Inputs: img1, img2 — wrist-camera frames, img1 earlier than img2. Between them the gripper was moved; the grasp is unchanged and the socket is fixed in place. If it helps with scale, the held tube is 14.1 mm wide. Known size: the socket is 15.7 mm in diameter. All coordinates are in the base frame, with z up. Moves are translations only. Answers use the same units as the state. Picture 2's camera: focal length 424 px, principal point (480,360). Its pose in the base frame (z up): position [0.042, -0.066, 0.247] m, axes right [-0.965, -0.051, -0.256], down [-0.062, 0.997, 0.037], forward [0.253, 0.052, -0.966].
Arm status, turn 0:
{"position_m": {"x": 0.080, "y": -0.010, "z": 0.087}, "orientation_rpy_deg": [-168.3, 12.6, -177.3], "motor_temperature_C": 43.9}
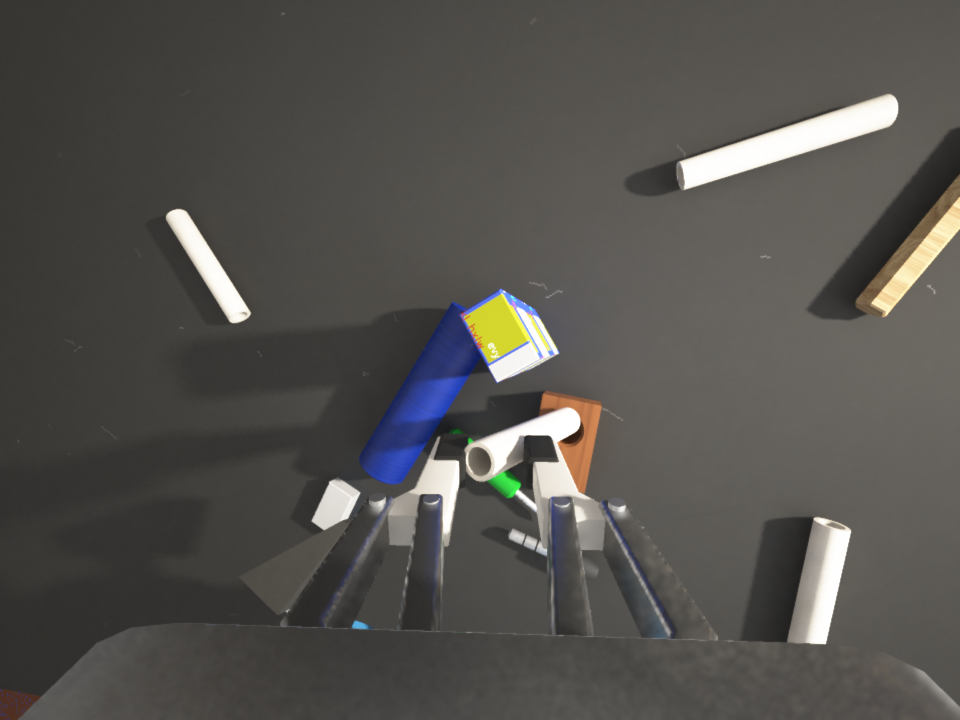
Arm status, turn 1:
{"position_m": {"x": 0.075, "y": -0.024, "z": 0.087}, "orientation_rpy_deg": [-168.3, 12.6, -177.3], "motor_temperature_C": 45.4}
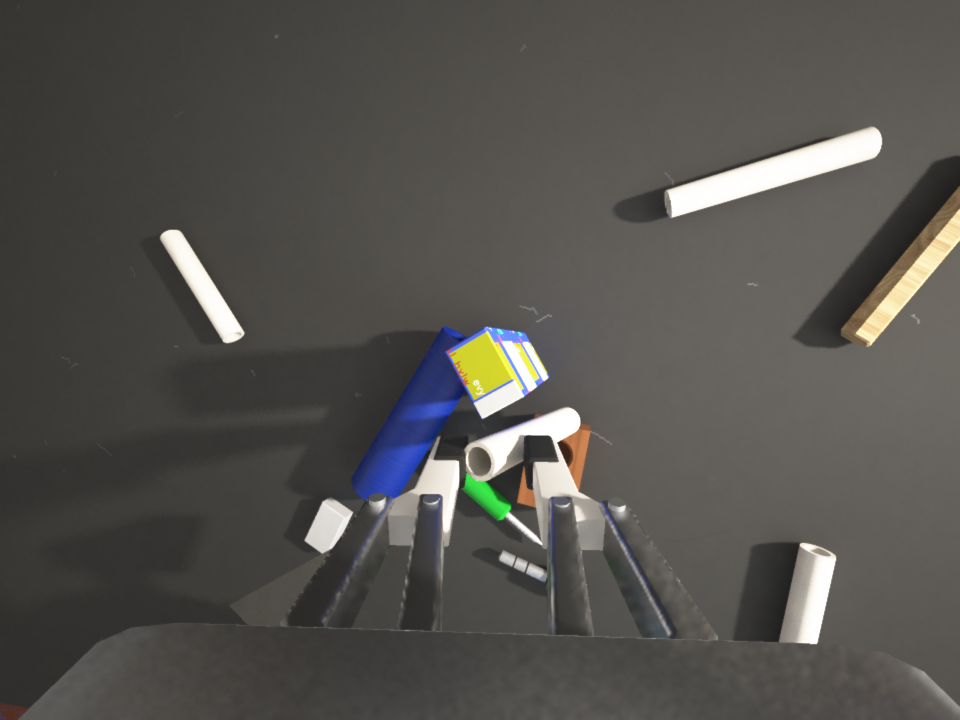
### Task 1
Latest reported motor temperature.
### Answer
45.4 C
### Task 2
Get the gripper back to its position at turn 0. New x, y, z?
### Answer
{"x": 0.080, "y": -0.010, "z": 0.087}
